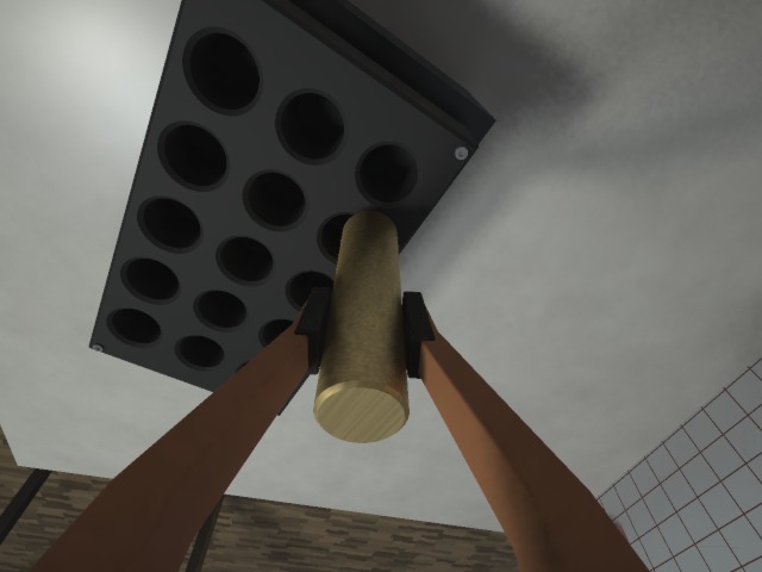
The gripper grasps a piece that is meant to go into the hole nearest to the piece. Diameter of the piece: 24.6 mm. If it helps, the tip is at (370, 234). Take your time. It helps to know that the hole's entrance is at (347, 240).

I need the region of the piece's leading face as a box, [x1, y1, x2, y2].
[345, 212, 394, 255]
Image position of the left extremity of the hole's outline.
(320, 237)
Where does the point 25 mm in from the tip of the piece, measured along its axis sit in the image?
(368, 263)
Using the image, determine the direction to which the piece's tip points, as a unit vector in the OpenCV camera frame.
[-0.01, -0.59, 0.81]
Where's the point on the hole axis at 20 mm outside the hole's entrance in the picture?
(344, 263)
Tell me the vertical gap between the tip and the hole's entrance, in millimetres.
2.4
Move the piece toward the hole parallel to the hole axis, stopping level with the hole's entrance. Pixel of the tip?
(370, 232)
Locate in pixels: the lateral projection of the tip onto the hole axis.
(347, 243)
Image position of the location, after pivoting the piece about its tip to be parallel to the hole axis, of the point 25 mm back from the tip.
(368, 263)
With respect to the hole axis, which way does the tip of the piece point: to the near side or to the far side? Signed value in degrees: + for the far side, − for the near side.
0
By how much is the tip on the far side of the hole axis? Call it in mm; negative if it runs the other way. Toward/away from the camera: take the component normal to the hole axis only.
-5.5
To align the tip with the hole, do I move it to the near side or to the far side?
Far side
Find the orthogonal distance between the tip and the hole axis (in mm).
11.3
